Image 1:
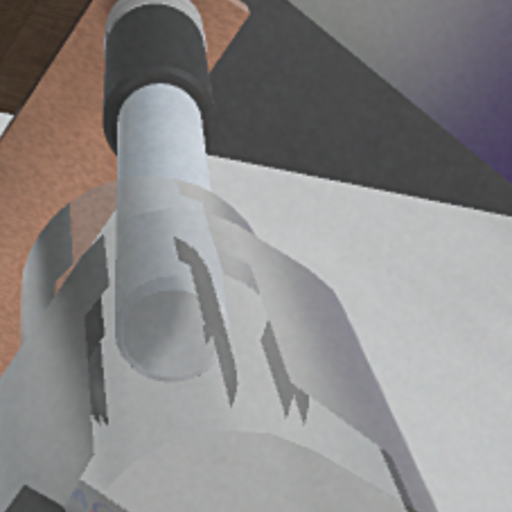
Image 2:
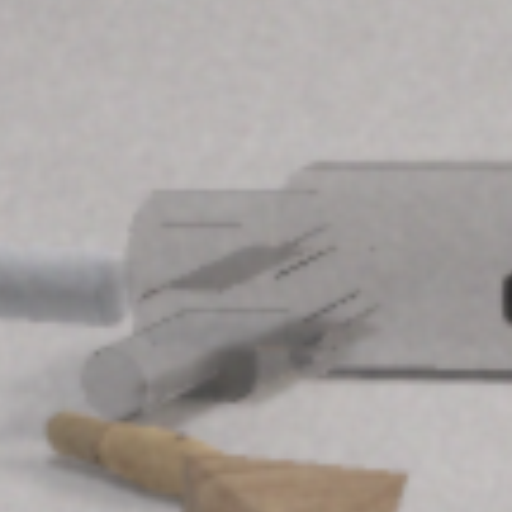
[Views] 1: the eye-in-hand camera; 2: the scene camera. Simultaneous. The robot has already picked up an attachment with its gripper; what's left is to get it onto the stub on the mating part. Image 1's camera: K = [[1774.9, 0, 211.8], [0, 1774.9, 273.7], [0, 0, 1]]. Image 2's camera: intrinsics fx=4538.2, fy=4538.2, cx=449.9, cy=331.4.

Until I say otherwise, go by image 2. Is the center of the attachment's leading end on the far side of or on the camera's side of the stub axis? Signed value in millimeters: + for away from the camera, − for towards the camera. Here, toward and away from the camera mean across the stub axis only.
-6.0
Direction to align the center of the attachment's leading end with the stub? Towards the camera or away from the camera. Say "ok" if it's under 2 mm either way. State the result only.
Away
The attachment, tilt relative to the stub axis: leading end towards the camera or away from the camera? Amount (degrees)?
0 degrees
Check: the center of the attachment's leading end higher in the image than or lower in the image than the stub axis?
Higher
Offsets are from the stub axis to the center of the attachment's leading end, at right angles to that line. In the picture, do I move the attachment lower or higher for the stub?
Move it lower in the picture.
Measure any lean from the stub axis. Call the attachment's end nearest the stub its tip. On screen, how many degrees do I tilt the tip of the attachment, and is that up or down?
4°, up
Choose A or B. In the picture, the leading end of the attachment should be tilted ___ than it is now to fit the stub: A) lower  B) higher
B
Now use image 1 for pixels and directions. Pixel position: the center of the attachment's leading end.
(146, 295)
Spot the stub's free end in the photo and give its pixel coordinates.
(172, 333)
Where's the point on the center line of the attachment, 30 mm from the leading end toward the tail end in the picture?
(179, 489)
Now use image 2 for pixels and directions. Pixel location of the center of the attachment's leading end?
(160, 268)
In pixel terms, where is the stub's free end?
(119, 289)
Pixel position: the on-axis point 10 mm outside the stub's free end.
(201, 296)
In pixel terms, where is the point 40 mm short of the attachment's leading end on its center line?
(503, 271)
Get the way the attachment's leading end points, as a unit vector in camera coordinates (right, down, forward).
[-0.92, -0.01, 0.39]
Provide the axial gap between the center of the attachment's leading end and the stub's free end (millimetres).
7.7 mm
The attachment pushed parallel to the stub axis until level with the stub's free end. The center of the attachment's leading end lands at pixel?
(96, 263)
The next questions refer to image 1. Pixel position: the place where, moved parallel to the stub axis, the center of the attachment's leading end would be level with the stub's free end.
(145, 254)
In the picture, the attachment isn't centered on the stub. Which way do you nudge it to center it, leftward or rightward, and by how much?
Rightward, 1.7 mm
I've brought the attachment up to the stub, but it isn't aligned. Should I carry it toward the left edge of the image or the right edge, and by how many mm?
The right edge, 1.7 mm
